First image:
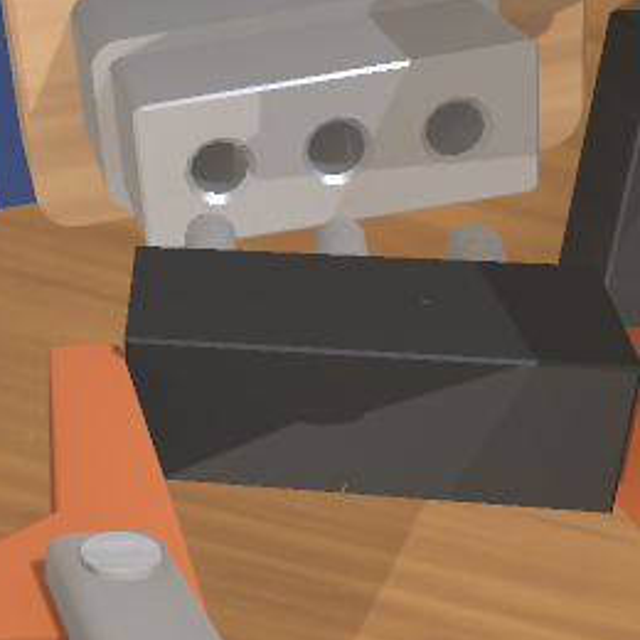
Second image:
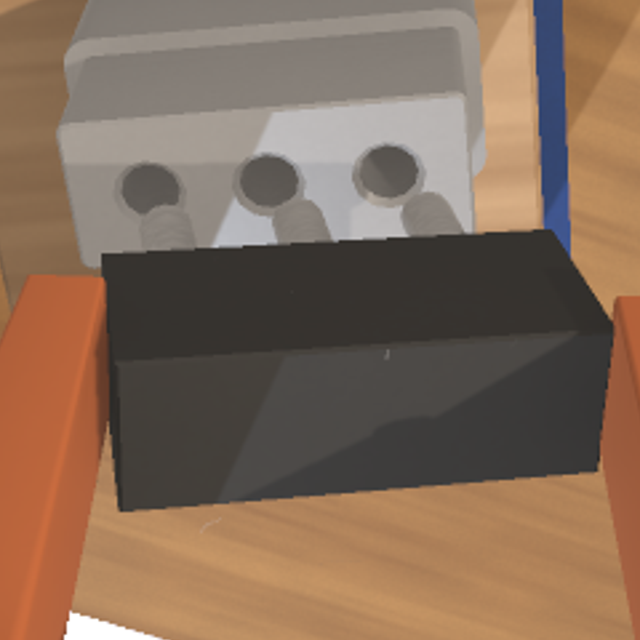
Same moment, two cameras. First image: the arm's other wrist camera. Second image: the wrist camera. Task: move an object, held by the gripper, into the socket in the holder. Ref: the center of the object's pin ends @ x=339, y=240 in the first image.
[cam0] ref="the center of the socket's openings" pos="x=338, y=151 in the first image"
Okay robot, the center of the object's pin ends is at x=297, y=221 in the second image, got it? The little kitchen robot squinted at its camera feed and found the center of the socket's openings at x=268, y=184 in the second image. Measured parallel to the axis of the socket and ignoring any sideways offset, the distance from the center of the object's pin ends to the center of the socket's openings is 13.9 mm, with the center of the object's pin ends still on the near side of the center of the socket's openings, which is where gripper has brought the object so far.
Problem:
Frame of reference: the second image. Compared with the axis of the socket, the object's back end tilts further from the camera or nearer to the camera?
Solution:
nearer
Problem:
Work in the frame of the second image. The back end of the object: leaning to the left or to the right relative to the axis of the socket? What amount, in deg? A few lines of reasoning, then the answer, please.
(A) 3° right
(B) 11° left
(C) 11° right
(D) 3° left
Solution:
Leading end at x=297, y=221
30 mm back along its center line: x=361, y=400
If it were straight, that would be at x=281, y=413
The difference has a component of 78.2 px to the right
At about 13.28 px/mm, that's 78.2 / 13.28 = 5.9 mm
Its back end leans asin(5.9 / 30) = 11° that way, so its leading end points to the left
=> C
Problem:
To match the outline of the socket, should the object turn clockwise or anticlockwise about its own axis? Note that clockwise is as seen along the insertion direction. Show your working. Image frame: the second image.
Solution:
Across its leading end, its midline runs from x=141, y=229 to x=448, y=213
Matched to the socket, that would run from x=143, y=248 to x=448, y=194
So it's rolled about 8° clockwise
=> anticlockwise
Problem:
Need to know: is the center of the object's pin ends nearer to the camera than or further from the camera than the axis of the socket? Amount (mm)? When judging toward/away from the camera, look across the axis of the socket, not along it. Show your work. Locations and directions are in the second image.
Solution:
The second image: leading end at x=297, y=221, socket at x=268, y=184
The first image: leading end at x=339, y=240, socket at x=338, y=151
Let g be the gap along the axis, d the offset away from the second image's camera, and s the offset to the right in the second image
s ≈ 3.1 mm
In the second image it looks 3.0 mm out along the axis: 0.47 g + 0.88 d - 0.02 s = 3.0
In the first image it looks 6.9 mm out along the axis: 0.44 g - 0.67 d - 0.6 s = 6.9
Solving: g = 13.9 mm, d = -3.9 mm
=> nearer, 3.9 mm
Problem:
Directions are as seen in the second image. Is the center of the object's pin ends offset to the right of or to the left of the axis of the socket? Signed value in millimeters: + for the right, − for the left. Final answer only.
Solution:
+3.1
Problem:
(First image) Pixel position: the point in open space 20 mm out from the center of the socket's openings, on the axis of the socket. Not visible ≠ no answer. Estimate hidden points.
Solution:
x=398, y=228
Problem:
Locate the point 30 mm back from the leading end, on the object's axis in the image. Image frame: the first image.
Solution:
x=363, y=406
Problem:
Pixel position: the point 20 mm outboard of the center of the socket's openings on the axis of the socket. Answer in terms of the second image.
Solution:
x=256, y=289
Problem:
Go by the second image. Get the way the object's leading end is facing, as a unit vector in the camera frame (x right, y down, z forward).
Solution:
[-0.19, -0.45, 0.88]
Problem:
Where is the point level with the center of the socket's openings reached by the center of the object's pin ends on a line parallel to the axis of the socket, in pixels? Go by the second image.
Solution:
x=303, y=153
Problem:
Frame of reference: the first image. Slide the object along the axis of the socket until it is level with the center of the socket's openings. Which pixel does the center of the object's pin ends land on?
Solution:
x=302, y=186
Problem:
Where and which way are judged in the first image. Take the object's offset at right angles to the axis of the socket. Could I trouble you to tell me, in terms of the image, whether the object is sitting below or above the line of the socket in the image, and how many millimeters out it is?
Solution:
Below, 3.9 mm
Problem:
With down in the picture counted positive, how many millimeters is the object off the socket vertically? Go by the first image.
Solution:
3.9 mm
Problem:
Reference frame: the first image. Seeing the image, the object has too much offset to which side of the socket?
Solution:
The left
